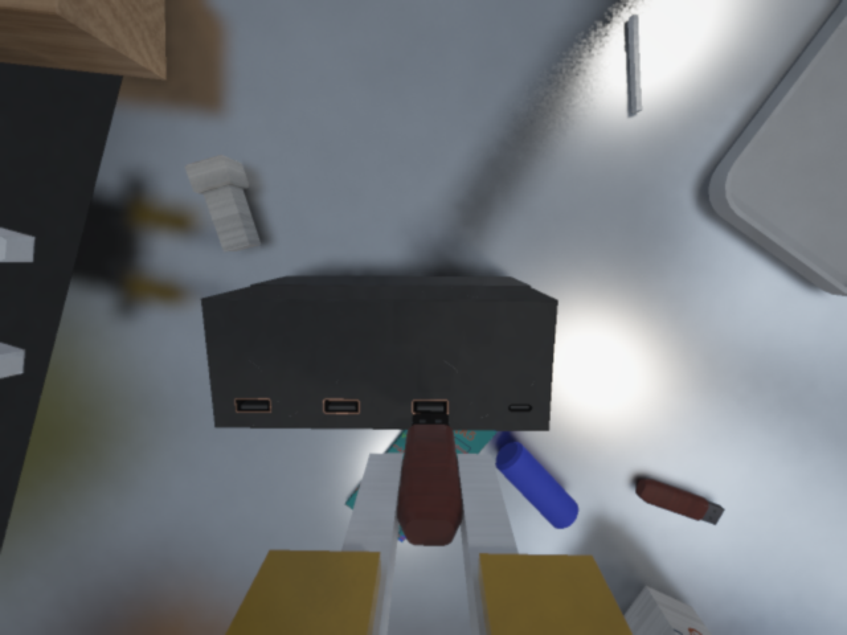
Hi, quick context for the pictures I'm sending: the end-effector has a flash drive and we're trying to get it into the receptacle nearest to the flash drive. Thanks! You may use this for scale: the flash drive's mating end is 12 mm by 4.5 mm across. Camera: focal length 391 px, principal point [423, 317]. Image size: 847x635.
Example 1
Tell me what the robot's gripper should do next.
It's lined up and straight, so slide it straight in.

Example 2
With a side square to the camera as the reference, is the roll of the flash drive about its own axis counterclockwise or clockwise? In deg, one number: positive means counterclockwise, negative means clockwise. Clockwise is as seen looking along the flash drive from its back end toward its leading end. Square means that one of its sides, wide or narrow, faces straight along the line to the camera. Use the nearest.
0
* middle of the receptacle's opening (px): [430, 407]
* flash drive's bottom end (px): [430, 419]
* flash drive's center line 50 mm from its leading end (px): [429, 525]
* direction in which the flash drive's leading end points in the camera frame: [0.02, -0.19, 0.98]
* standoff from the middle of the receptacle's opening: 9.8 mm
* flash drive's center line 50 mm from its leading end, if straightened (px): [429, 524]
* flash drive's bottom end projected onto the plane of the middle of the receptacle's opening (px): [430, 407]
